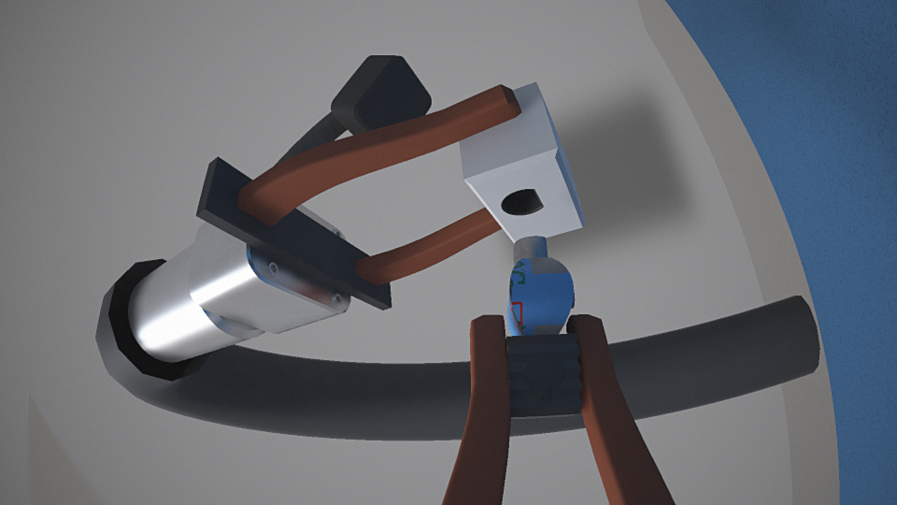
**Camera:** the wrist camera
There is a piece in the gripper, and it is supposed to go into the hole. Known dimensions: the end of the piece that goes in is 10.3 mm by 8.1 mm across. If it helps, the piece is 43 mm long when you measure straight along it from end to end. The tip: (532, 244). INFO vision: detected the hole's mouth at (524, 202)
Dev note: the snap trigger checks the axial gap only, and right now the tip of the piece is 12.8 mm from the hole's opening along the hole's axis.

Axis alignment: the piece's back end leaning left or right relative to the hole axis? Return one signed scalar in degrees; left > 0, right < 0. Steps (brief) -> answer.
Tip at (532, 244)
30 mm back along its center line: (540, 362)
If it were straight, that would be at (552, 361)
The difference has a component of 12.2 px left
At about 4.35 px/mm, that's 12.2 / 4.35 = 2.8 mm
Its back end leans asin(2.8 / 30) = 5° that way, so its tip points right
Answer: 5
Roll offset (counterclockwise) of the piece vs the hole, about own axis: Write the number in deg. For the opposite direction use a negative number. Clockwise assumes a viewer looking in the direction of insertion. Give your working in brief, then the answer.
Across its tip, its midline runs from (517, 245) to (547, 244)
Matched to the hole, that would run from (518, 247) to (547, 241)
So it's rolled about 20° clockwise
Answer: -20
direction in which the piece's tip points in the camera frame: [0.01, -0.91, 0.42]
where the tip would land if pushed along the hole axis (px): (524, 202)
